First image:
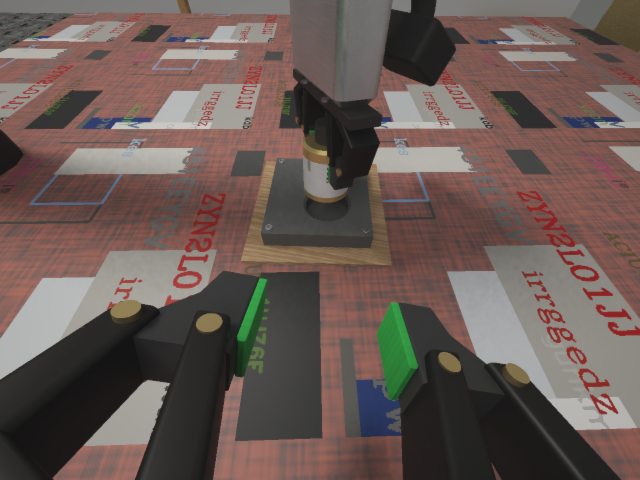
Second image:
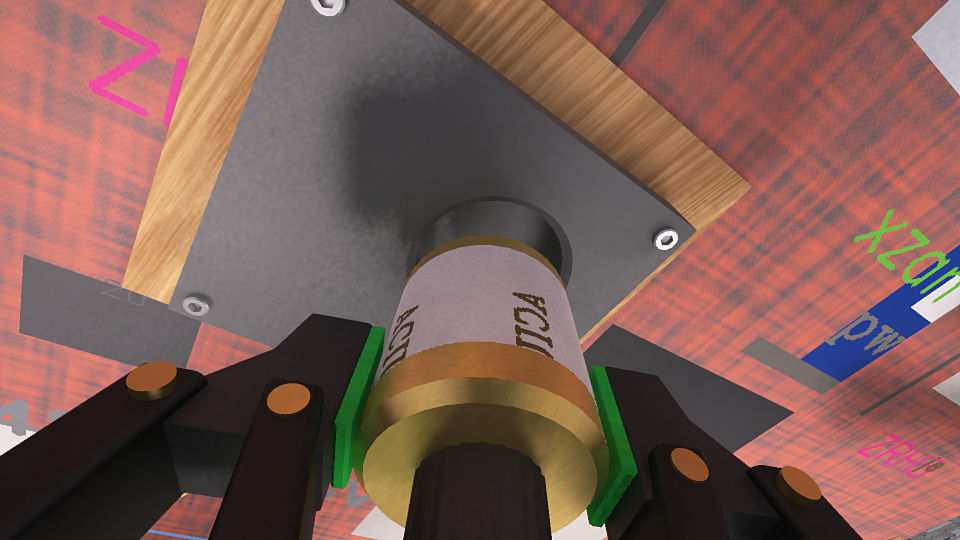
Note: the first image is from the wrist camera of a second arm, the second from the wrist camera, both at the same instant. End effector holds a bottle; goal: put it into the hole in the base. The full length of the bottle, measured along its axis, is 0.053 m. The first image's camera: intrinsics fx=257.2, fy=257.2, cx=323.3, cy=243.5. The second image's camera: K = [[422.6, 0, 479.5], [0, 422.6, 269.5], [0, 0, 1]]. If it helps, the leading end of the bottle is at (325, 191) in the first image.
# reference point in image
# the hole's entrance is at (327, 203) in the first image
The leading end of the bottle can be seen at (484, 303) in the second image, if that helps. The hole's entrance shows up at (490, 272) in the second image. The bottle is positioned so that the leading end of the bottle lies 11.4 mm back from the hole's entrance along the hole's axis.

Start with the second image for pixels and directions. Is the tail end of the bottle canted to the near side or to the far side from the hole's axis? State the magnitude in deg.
Near side, 5 degrees

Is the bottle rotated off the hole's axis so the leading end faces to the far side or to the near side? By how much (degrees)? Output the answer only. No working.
Far side, 5 degrees

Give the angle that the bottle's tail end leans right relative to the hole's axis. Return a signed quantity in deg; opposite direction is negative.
-5

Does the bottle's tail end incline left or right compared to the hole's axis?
Left

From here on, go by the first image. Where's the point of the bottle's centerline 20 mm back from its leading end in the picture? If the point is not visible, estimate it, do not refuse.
(326, 168)

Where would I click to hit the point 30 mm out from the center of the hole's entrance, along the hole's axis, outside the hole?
(328, 173)

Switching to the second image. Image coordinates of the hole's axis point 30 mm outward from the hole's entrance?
(505, 368)

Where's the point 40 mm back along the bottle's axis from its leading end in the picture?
(479, 474)

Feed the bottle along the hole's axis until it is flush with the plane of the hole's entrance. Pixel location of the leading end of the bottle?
(480, 273)

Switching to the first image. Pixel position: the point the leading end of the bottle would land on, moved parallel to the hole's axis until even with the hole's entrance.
(325, 201)
